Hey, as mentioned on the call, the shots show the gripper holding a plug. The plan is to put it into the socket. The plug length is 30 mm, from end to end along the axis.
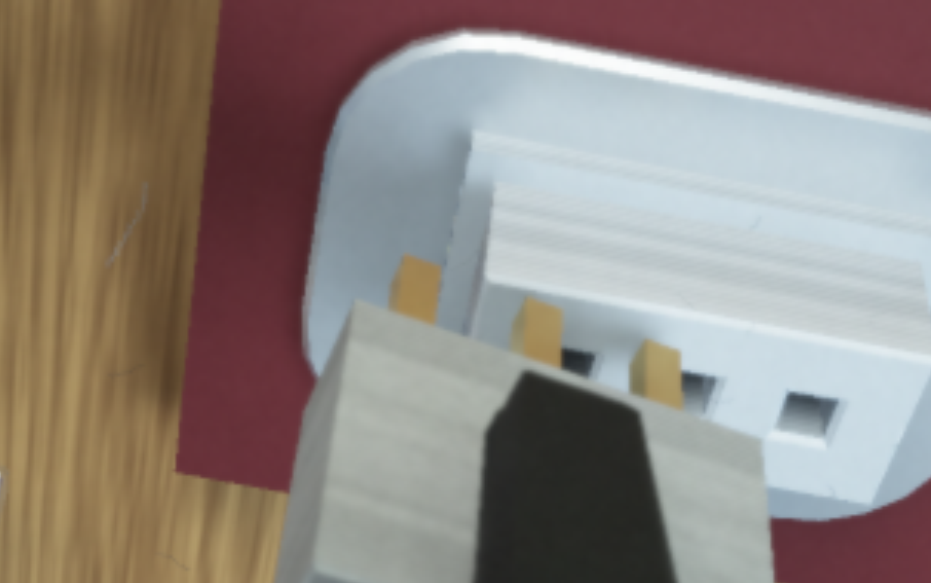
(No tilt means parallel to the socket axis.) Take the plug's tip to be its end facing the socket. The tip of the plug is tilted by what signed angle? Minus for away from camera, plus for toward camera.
+2°

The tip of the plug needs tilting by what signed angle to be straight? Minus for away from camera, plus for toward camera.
-2°

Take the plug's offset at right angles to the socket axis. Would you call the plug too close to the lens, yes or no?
Yes

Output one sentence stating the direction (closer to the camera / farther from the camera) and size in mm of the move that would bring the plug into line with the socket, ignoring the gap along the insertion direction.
Move it 8 mm farther from the camera.

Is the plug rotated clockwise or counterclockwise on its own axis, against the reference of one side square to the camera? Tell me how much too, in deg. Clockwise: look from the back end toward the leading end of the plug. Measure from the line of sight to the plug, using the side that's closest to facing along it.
Clockwise, 21°

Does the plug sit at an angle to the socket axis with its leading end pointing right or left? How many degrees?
Left, 1°

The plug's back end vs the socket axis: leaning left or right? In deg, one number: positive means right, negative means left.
+1

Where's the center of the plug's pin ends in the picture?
[536, 316]

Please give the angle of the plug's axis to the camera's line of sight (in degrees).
38°

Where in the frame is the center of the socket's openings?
[685, 397]

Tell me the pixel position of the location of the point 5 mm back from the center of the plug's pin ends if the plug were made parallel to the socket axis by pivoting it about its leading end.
[533, 366]

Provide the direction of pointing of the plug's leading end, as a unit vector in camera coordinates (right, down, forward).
[0.08, -0.71, 0.70]

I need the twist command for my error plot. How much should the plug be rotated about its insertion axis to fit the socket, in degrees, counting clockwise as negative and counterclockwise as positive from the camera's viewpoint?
11°

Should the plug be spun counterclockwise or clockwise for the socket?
Counterclockwise

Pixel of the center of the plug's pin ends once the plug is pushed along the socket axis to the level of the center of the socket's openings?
[538, 300]

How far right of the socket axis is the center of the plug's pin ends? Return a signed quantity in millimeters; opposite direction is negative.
-9

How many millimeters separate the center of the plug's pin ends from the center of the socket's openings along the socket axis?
2 mm
